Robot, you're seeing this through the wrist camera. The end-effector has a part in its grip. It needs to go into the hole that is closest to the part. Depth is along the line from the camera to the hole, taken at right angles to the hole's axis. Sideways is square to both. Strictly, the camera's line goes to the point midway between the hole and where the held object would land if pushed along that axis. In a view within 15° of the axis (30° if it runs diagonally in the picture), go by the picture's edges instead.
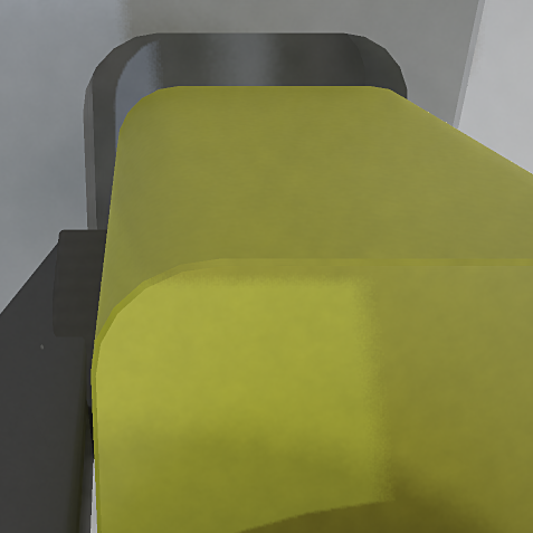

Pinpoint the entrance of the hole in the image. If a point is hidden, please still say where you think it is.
[239, 196]
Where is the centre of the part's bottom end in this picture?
[261, 232]
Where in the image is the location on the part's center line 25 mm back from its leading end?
[293, 311]
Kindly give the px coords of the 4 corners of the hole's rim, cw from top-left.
[80, 32], [420, 32], [368, 329], [91, 329]
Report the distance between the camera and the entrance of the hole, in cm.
11.4 cm
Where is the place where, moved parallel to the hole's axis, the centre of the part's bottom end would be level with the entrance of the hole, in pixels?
[252, 211]
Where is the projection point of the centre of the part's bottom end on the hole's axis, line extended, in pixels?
[247, 216]
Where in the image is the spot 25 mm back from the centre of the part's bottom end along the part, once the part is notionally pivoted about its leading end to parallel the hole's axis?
[293, 310]
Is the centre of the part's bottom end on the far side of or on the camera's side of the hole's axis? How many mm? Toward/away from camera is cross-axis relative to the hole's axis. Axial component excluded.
3.4 mm to the far side
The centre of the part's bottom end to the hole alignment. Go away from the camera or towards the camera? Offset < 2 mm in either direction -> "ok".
Towards
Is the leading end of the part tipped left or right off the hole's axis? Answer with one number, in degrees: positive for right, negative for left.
0
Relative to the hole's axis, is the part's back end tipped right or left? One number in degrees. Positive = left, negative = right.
0
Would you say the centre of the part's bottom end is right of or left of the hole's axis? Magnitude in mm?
1.0 mm right
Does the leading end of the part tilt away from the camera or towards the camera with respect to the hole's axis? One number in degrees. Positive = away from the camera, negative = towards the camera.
0
